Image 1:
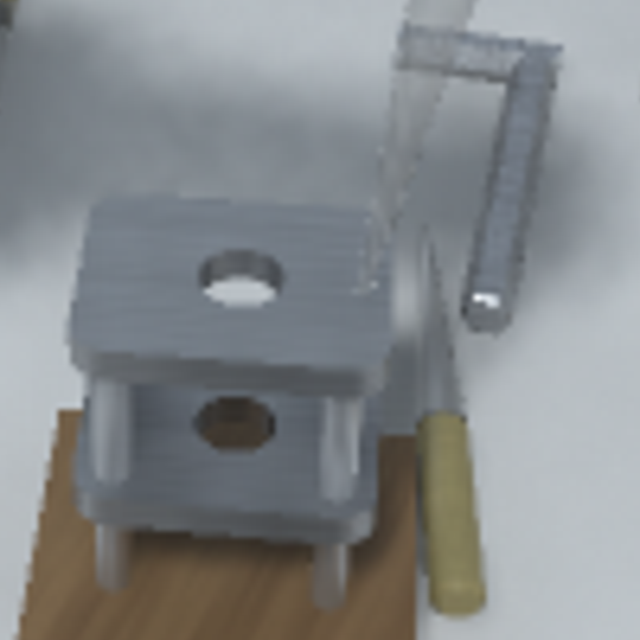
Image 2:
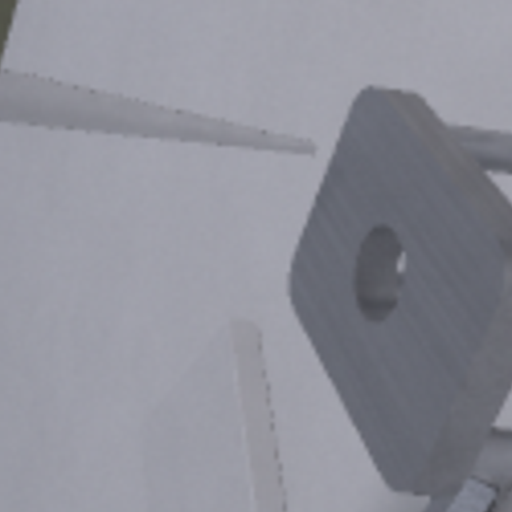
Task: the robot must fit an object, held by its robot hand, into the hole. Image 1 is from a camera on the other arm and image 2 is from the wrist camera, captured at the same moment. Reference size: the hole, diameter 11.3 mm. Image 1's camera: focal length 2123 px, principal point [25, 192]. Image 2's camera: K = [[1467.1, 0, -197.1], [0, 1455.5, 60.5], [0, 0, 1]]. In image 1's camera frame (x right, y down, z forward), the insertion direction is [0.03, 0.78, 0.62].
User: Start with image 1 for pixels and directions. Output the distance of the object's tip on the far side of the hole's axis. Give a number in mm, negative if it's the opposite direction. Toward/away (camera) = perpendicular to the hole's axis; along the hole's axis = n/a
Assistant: -7
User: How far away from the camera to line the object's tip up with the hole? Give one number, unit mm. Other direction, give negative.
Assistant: 7
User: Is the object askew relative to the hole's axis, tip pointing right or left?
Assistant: Left
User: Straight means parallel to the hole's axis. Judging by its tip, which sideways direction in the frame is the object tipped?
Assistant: Left
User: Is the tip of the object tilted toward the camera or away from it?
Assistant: toward
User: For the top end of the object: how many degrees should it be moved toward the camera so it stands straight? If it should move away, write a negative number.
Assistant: +2°
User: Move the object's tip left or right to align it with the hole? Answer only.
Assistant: Left
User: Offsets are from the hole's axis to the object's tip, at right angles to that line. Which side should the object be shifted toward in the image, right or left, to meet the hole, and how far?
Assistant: Left, 16 mm
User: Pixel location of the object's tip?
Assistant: [362, 292]
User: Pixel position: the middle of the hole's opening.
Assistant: [241, 276]
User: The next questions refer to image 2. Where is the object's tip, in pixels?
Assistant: [314, 149]
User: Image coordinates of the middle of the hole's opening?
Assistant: [378, 273]
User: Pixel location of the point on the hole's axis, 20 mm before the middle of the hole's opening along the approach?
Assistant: [208, 249]
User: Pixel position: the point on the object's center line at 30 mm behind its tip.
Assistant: [66, 106]
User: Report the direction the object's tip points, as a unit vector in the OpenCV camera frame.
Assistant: [0.98, 0.17, -0.06]
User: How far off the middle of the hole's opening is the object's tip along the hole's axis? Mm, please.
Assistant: 5 mm
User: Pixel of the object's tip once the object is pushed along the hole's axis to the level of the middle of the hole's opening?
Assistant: [350, 154]
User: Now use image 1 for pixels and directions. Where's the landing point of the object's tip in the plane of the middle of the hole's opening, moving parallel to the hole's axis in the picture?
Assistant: [360, 319]
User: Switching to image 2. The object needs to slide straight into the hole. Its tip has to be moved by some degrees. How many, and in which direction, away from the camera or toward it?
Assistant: 8 degrees, away from the camera.
